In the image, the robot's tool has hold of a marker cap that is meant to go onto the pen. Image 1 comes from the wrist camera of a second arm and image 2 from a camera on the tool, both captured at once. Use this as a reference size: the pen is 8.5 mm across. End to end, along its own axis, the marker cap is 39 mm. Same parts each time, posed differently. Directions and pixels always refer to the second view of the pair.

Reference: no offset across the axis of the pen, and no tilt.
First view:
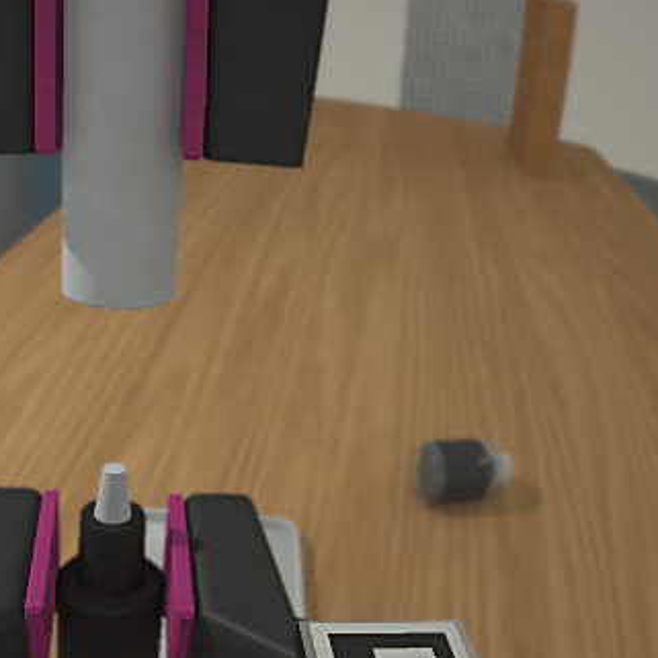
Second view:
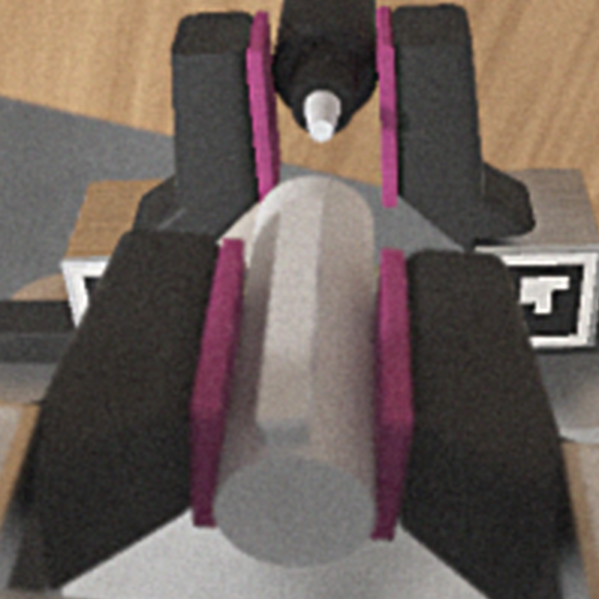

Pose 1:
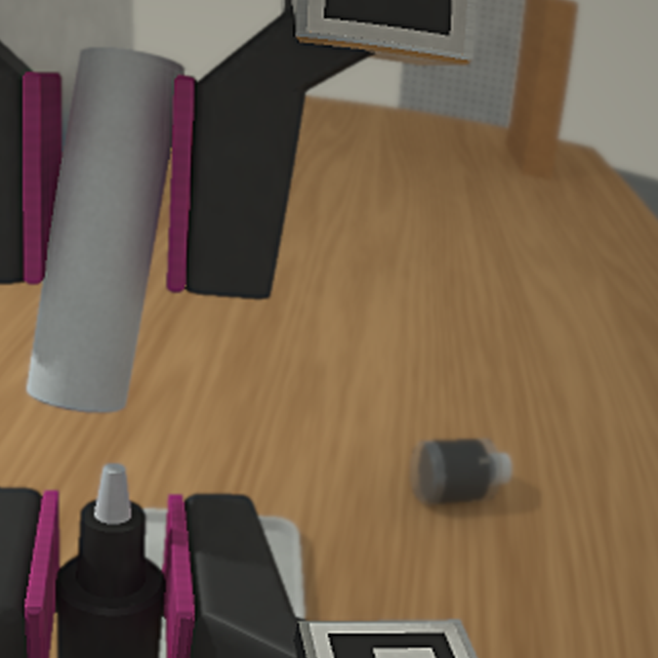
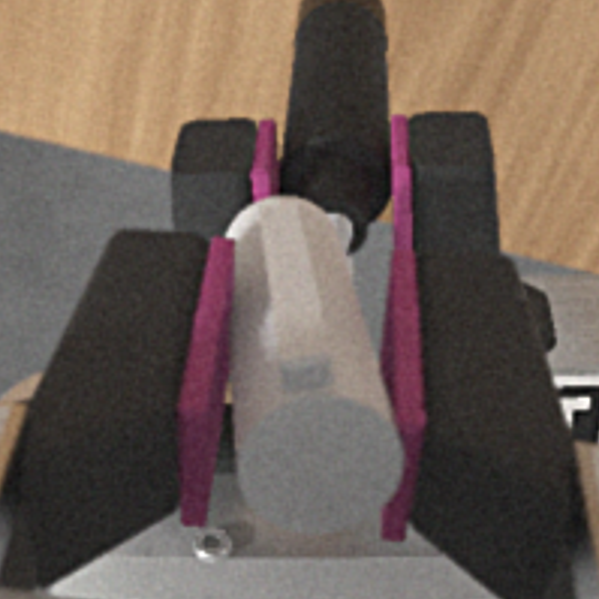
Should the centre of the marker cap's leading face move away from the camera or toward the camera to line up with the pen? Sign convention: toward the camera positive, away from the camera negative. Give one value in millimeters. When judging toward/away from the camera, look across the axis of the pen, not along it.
-5
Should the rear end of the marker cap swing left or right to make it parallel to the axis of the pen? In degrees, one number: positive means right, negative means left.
-6.8
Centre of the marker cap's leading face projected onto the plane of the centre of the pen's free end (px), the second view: (285, 218)

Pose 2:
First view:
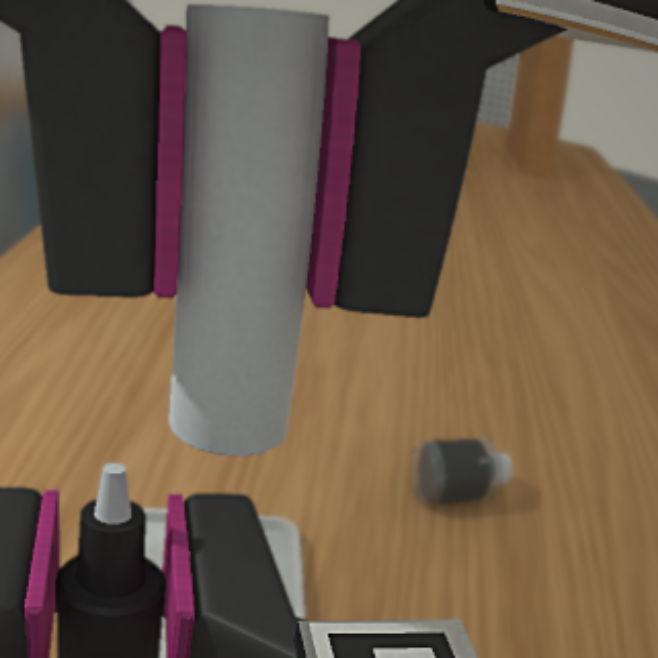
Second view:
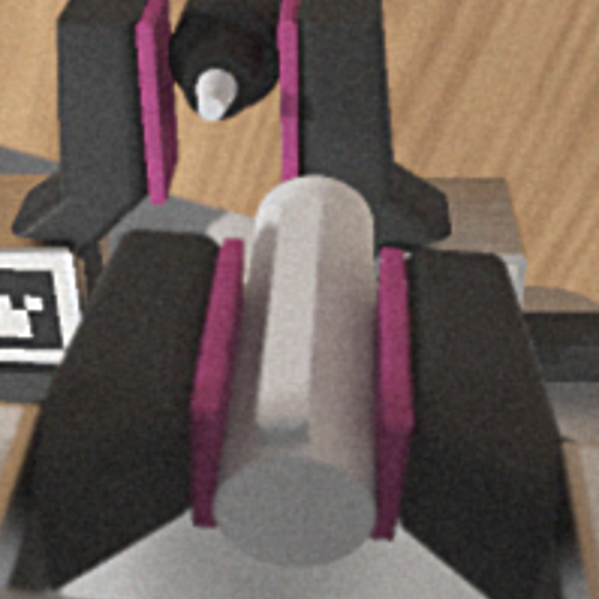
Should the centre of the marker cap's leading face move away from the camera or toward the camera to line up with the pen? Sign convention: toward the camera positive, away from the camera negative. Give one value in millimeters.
+6
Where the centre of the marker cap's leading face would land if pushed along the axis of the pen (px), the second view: (317, 182)

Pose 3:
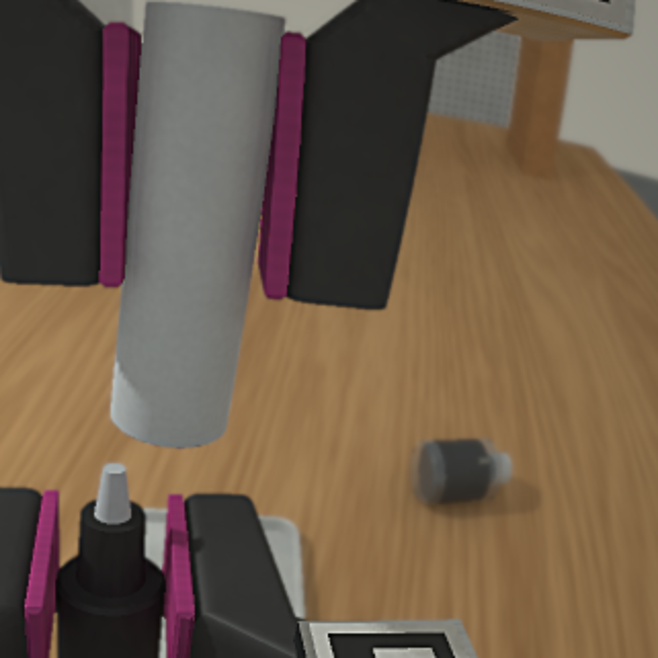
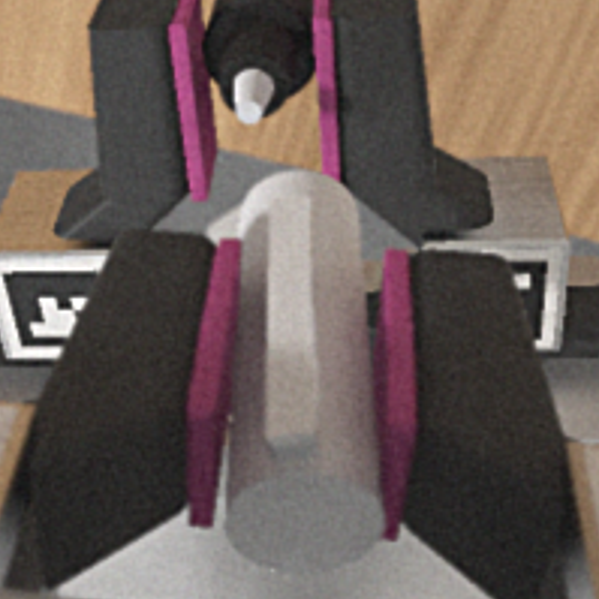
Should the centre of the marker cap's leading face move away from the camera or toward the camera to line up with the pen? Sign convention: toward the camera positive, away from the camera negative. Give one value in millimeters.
+6
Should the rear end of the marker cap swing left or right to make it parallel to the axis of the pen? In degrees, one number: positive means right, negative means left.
-3.7
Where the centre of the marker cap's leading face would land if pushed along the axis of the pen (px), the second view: (303, 170)
